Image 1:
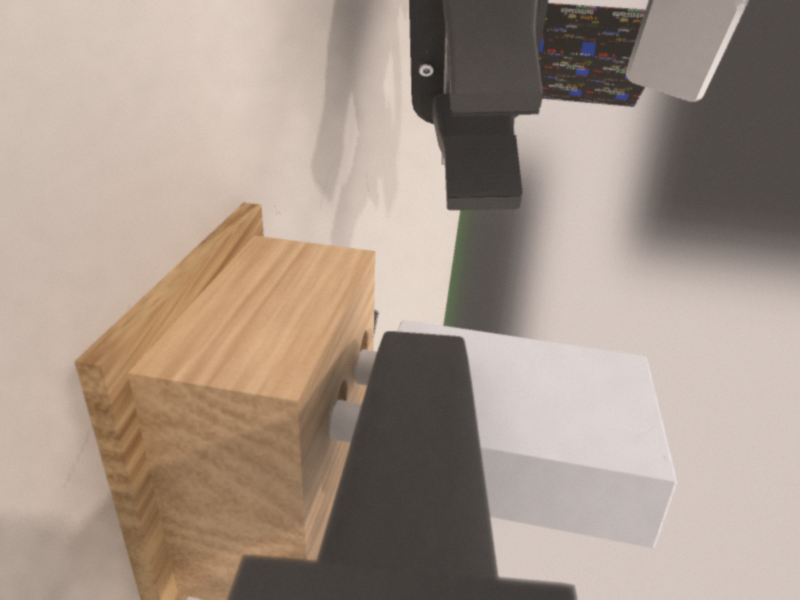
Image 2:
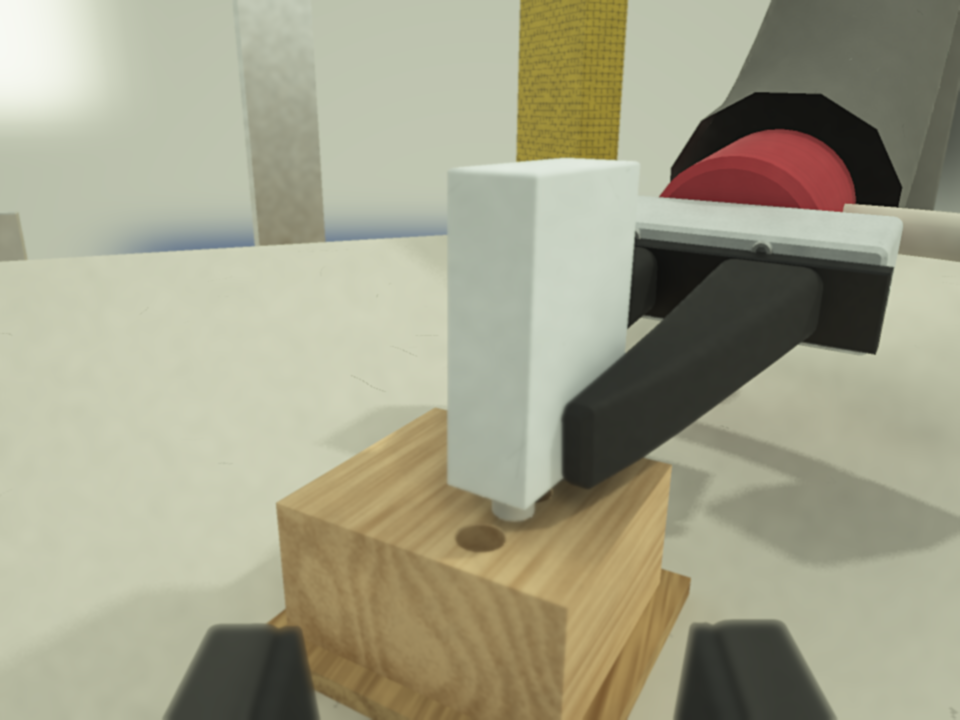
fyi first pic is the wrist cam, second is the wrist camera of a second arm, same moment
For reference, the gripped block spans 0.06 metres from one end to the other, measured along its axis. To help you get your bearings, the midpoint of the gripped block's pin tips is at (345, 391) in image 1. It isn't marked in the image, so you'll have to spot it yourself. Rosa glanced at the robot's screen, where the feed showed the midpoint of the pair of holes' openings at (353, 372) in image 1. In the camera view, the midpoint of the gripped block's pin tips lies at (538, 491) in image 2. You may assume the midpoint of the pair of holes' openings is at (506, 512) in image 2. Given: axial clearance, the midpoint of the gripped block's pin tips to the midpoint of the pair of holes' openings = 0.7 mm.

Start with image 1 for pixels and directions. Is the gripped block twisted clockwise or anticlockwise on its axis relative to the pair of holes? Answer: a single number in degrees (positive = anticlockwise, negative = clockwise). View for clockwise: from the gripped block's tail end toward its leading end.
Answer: -3

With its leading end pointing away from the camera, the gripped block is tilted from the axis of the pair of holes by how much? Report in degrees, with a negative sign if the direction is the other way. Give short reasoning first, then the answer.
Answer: If it were straight, the gripped block would be seen about 78° from end-on
It's seen about 78° from end-on
Its tail end leans 78 - 78 = 0°
Answer: 0

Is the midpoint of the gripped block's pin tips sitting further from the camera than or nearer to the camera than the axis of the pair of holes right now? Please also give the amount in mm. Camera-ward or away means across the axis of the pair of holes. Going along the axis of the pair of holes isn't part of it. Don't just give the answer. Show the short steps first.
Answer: Image 1: leading end at (345, 391), pair of holes at (353, 372)
Image 2: leading end at (538, 491), pair of holes at (506, 512)
Let g be the gap along the axis, d the offset away from image 1's camera, and s the offset downward in image 1
s ≈ 4.0 mm
In image 1 it looks -1.0 mm out along the axis: 0.98 g + 0.2 d = -1.0
In image 2 it looks 5.9 mm across the axis (right is positive): -0.92 d - 0.39 s = 5.9
Solving: g = 0.6 mm, d = -8.1 mm
Answer: Nearer, 8.1 mm

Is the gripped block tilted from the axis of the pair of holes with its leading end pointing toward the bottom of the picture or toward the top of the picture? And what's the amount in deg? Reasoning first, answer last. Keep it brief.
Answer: Leading end at (345, 391)
50 mm back along its center line: (597, 433)
If it were straight, that would be at (597, 432)
The difference has a component of 1.6 px toward the bottom of the picture
At about 5.28 px/mm, that's 1.6 / 5.28 = 0.3 mm
Its tail end leans asin(0.3 / 50) = 0° that way
Answer: 0°

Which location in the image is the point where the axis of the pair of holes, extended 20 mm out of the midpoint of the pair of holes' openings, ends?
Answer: (445, 387)

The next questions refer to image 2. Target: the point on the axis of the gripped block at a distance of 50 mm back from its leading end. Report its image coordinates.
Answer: (550, 225)

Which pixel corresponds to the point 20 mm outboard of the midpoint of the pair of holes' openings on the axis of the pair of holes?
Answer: (508, 410)

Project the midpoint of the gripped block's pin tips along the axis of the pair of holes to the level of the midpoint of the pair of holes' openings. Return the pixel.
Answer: (538, 494)

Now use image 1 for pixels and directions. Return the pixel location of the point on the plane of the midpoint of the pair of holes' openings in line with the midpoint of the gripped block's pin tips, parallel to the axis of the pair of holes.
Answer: (342, 390)

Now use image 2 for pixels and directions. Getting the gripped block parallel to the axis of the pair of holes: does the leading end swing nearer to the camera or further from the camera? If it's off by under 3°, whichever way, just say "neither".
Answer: neither
